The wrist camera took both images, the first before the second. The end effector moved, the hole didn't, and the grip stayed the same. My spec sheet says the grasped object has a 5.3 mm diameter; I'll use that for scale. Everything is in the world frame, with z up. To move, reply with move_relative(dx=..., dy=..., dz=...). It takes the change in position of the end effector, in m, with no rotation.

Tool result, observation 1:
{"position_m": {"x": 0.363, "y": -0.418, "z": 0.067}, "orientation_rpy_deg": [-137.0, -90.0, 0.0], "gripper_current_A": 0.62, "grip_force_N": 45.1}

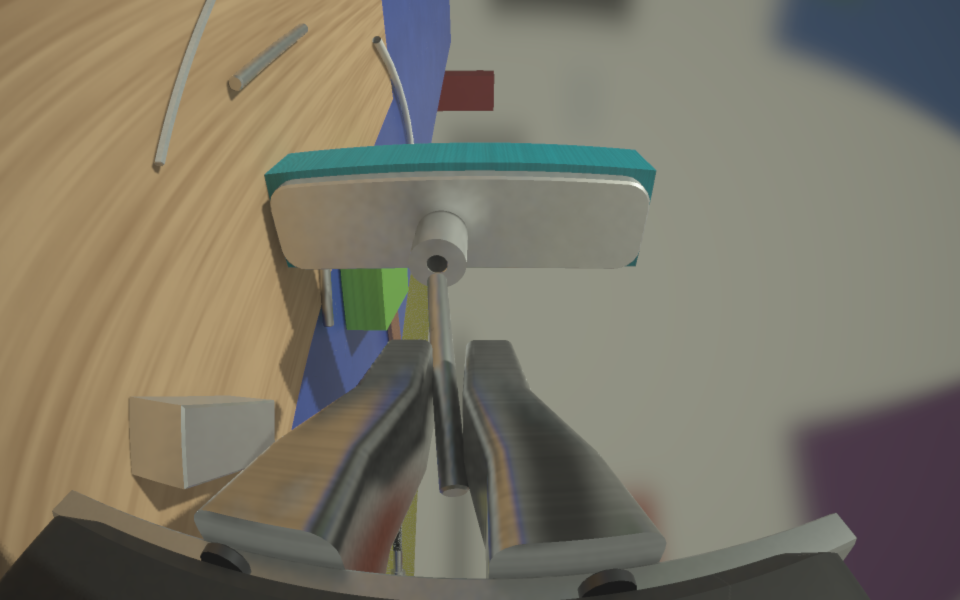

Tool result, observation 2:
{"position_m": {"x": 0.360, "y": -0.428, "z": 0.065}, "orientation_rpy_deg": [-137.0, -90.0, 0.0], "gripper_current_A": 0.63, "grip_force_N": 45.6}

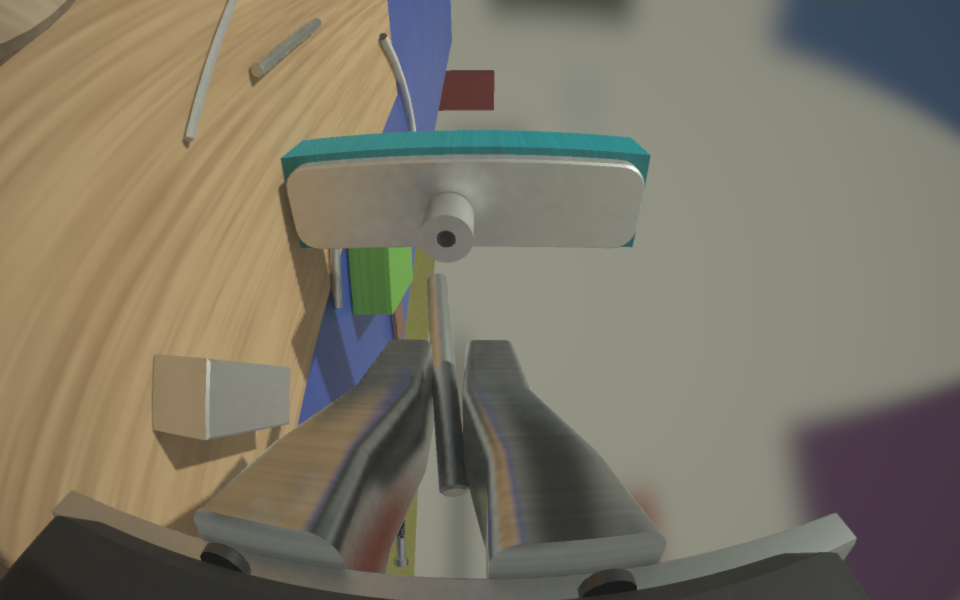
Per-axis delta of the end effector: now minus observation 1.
{"x": -0.003, "y": -0.010, "z": -0.002}
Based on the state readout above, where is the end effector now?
{"x": 0.360, "y": -0.428, "z": 0.065}
